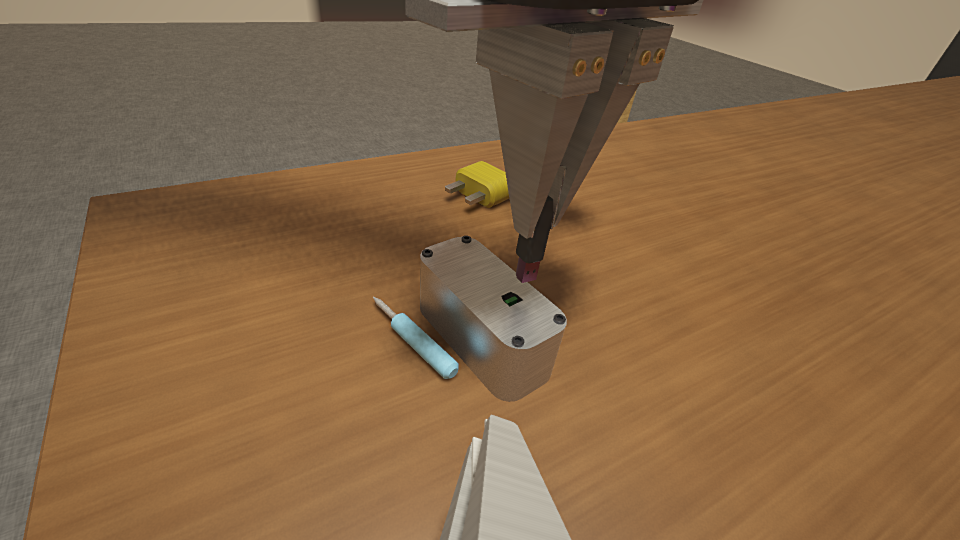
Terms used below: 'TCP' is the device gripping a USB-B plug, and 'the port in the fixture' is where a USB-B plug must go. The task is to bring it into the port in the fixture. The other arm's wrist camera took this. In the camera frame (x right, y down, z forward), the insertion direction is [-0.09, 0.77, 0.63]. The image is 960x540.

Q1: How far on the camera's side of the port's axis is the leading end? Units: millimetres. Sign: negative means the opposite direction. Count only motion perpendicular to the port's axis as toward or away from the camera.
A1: -4.4

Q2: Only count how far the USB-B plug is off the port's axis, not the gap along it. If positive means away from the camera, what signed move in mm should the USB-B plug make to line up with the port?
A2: -4.4 mm

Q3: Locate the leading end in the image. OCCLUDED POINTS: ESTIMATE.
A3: [524, 277]

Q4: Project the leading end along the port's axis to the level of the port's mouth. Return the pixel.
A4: [521, 294]

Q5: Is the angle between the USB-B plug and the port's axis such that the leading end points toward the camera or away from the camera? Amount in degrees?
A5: Toward, 4°

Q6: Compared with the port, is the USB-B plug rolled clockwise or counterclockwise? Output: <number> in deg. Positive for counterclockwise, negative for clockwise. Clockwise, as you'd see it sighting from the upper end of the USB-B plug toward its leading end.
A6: -9

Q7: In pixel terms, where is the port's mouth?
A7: [511, 298]

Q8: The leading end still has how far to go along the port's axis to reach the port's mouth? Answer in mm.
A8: 10.6 mm

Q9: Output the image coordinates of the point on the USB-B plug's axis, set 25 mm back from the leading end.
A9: [534, 231]
